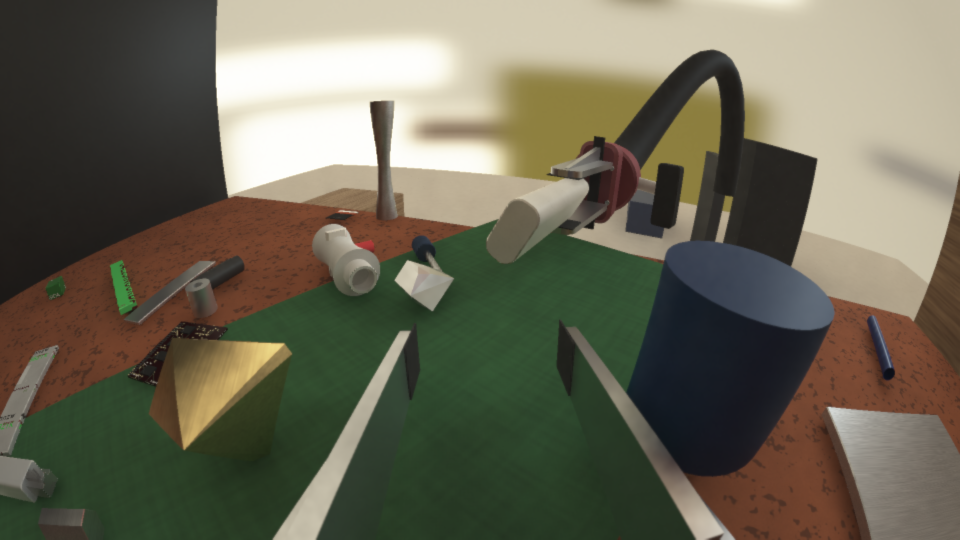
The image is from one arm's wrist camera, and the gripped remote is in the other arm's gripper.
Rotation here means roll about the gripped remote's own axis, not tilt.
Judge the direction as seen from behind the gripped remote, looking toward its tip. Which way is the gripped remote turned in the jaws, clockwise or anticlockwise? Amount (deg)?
anticlockwise, 27 degrees
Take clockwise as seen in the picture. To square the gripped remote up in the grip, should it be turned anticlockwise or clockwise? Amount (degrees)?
anticlockwise, 27 degrees
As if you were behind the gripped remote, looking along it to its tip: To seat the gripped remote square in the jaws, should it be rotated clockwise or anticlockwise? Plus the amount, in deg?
clockwise, 27 degrees
